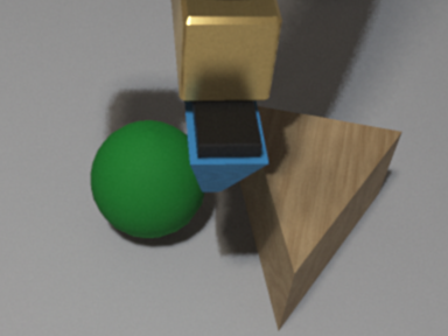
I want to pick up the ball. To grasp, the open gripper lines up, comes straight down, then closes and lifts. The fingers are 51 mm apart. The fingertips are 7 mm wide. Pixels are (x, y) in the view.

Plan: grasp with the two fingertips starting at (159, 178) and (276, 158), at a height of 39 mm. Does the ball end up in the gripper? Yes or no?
No
